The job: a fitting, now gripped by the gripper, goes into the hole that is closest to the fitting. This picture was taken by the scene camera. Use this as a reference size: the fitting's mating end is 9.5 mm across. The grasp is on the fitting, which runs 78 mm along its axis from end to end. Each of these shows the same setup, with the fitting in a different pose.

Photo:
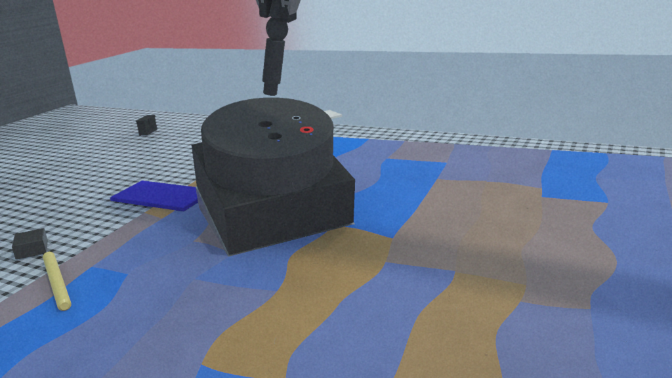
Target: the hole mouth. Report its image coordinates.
[274, 135]

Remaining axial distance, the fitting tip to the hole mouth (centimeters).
3.0 cm

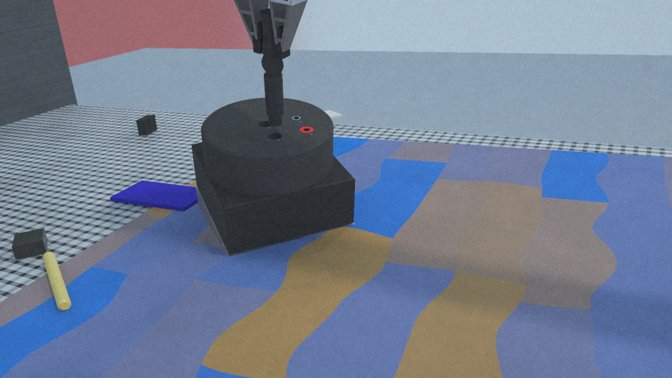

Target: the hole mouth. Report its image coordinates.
[274, 135]

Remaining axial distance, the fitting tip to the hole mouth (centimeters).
1.0 cm

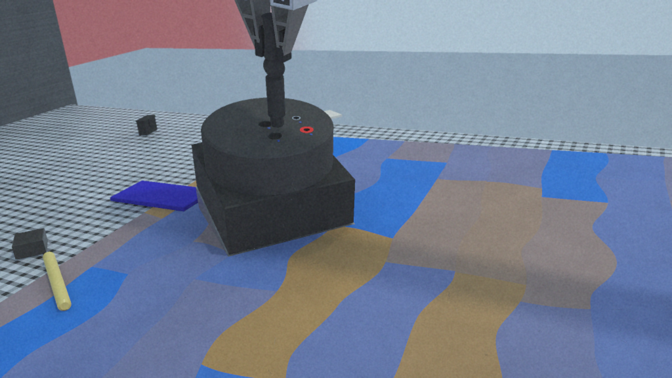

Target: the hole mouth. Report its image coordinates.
[274, 135]

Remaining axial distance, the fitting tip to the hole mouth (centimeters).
0.6 cm

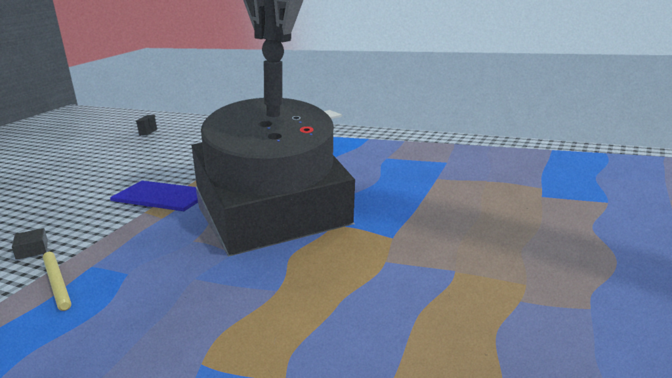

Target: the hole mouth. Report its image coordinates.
[274, 135]

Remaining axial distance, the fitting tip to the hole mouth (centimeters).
1.8 cm

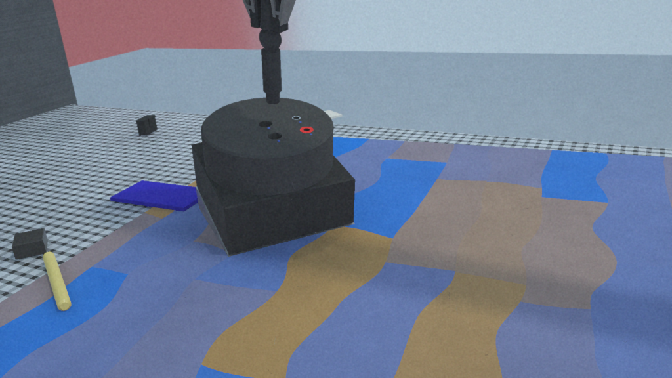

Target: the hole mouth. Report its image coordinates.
[274, 135]

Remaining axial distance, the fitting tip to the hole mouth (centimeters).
2.6 cm

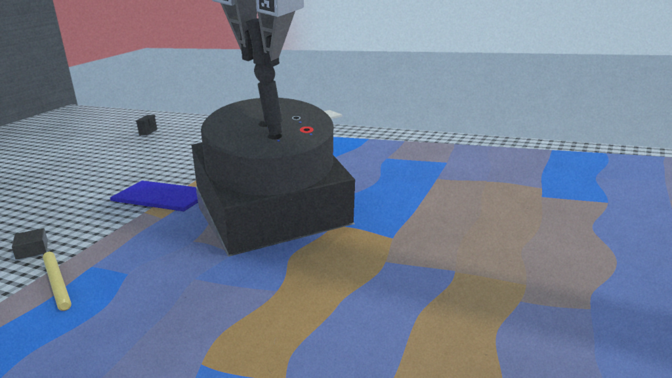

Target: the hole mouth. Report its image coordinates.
[274, 135]

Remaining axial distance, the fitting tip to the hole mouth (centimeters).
0.2 cm

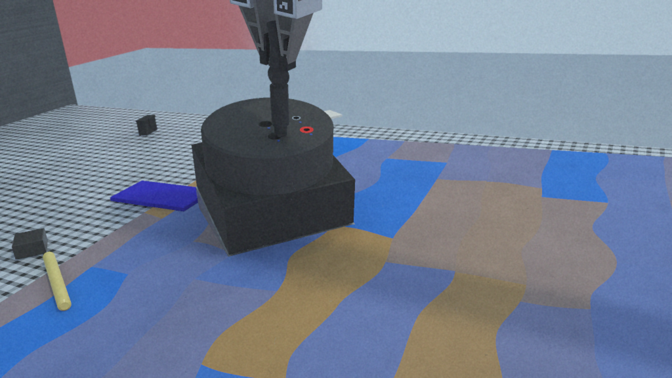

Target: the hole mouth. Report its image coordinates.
[274, 135]

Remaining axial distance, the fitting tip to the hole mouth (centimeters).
0.3 cm

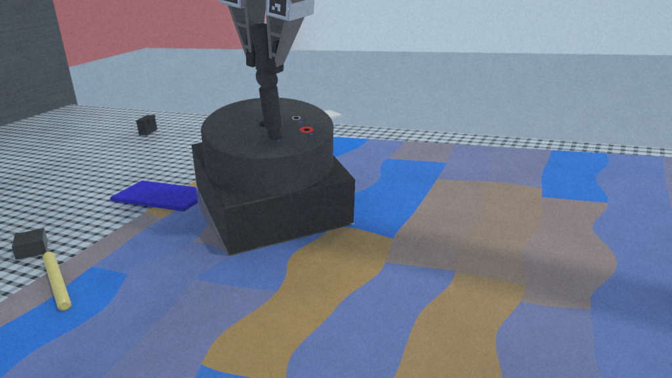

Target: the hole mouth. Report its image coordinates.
[274, 135]

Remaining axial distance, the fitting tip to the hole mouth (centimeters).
0.3 cm
